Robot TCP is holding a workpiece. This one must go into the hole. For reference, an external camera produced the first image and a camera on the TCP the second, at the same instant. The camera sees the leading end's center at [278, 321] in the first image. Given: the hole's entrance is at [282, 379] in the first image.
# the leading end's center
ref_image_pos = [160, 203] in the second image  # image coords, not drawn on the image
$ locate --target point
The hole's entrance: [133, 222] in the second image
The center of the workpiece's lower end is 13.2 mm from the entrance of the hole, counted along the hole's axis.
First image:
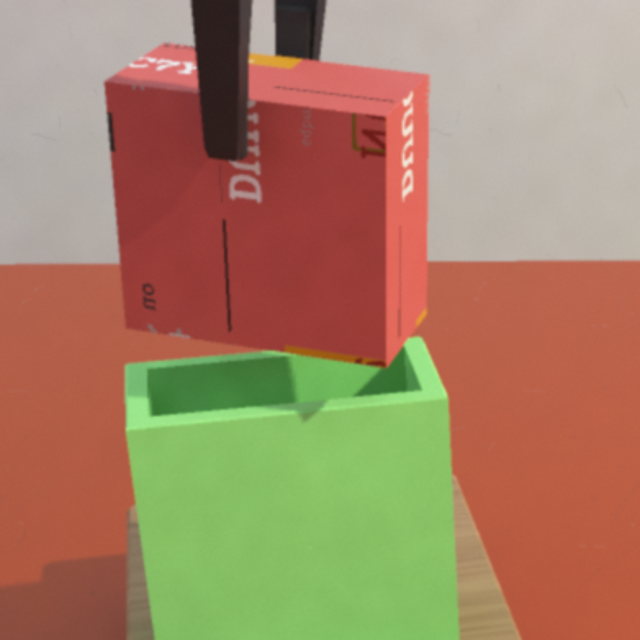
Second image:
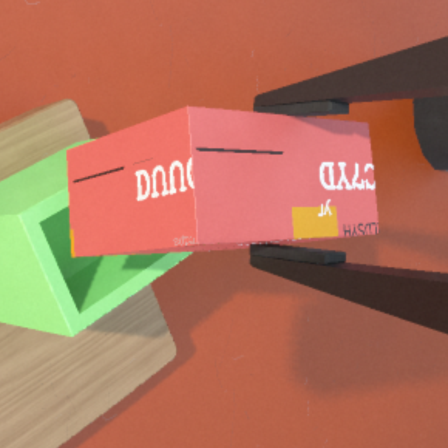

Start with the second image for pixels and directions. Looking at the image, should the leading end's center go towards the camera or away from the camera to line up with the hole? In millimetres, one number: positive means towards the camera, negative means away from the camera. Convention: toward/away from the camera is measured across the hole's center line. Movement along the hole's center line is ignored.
-2.1
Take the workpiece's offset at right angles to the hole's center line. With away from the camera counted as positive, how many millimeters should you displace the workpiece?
2.1 mm
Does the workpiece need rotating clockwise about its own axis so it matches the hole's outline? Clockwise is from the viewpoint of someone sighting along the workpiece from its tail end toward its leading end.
No
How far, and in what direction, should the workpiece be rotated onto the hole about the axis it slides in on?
26 degrees counterclockwise
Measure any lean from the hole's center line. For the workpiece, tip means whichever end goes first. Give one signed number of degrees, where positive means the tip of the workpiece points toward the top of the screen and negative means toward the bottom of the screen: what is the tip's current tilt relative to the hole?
-4
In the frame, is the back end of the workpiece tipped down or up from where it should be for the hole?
up
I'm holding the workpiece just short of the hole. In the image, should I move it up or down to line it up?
down
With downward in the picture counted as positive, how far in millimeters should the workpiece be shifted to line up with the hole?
+4.4 mm
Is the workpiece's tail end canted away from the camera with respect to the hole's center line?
No
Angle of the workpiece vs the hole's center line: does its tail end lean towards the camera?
Yes
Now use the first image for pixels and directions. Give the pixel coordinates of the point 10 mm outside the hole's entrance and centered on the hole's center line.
[277, 329]
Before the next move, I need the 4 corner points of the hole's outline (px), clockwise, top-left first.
[146, 368], [404, 344], [422, 390], [148, 417]
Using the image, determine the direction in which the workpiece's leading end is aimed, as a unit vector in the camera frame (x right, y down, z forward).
[-0.04, 0.84, 0.54]
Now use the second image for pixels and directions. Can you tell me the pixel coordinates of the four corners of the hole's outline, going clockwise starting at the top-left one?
[38, 222], [182, 140], [213, 221], [79, 314]
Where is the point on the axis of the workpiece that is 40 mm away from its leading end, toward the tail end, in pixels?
[276, 180]
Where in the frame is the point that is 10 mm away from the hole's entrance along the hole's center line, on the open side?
[159, 221]
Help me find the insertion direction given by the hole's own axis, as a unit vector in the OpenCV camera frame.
[-0.58, 0.11, 0.80]
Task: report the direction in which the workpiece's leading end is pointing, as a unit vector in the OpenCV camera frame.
[-0.51, 0.18, 0.84]
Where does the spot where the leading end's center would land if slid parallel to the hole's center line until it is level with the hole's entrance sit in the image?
[126, 205]
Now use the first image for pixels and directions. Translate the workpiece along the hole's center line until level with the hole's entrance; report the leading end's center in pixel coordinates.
[284, 388]
